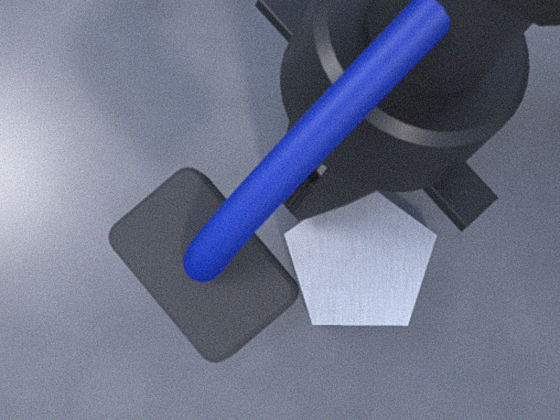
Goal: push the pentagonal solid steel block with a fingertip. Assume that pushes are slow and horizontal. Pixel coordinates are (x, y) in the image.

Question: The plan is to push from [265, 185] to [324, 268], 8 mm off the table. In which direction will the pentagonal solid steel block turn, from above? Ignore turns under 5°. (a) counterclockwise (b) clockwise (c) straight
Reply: a
